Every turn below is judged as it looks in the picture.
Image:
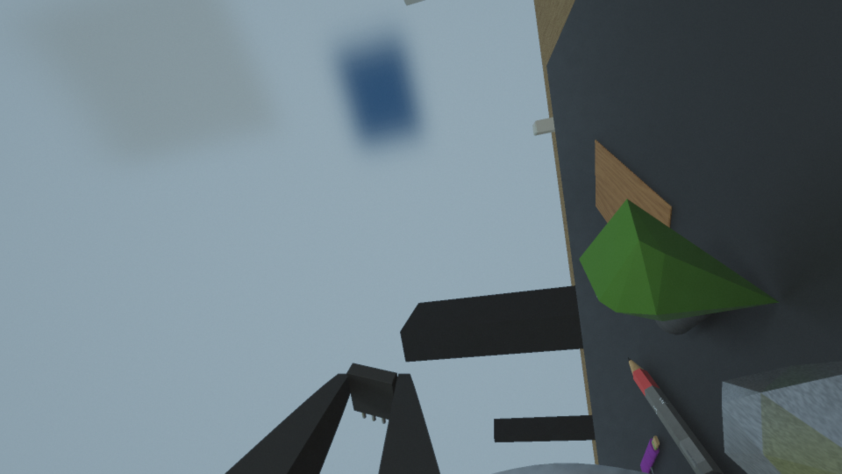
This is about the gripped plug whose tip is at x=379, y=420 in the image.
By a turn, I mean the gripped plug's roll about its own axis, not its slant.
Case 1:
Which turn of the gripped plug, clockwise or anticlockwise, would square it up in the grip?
Anticlockwise

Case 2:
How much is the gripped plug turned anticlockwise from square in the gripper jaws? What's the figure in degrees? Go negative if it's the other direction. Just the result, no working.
-17.2
